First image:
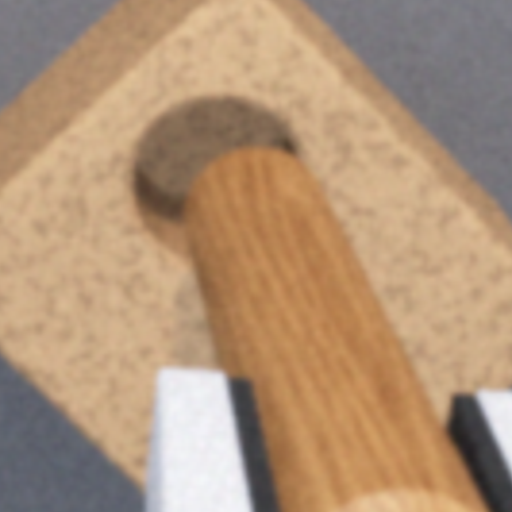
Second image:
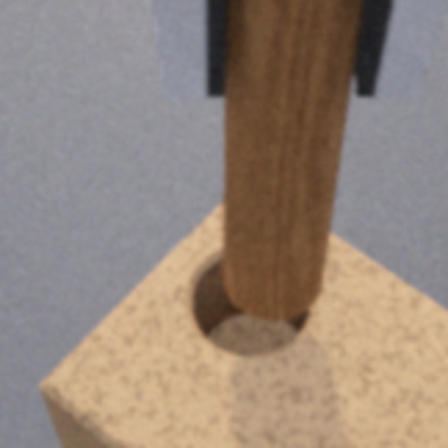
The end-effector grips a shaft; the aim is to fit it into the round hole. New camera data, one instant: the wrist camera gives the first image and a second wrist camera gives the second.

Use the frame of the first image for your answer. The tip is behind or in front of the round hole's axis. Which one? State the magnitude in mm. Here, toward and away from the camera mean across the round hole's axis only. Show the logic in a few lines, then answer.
The first image: tip at (253, 212), round hole at (218, 186)
The second image: tip at (272, 279), round hole at (250, 299)
Let g be the gap along the axis, d the offset away from the first image's camera, and s the offset to the right in the first image
s ≈ 3.6 mm
In the first image it looks 3.9 mm out along the axis: 0.31 g + 0.95 d - 0.03 s = 3.9
In the second image it looks 3.1 mm out along the axis: 0.49 g - 0.83 d + 0.25 s = 3.1
Solving: g = 7.5 mm, d = 1.8 mm
Answer: 1.8 mm behind

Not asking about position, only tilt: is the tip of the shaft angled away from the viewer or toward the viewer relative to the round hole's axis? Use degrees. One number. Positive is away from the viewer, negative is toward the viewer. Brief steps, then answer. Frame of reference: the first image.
Tip at (253, 212)
50 mm back along its center line: (325, 404)
If it were straight, that would be at (298, 392)
The difference has a component of 18.1 px away from the viewer
At about 10.28 px/mm, that's 18.1 / 10.28 = 1.8 mm
Its tail end leans asin(1.8 / 50) = 2° that way, so its tip points toward the viewer
Answer: -2
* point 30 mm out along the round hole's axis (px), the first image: (234, 273)
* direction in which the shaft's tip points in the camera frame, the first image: [-0.05, -0.22, 0.98]
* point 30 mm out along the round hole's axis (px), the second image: (245, 203)
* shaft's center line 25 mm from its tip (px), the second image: (278, 199)
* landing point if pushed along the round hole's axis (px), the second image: (273, 301)
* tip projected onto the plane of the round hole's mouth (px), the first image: (248, 192)
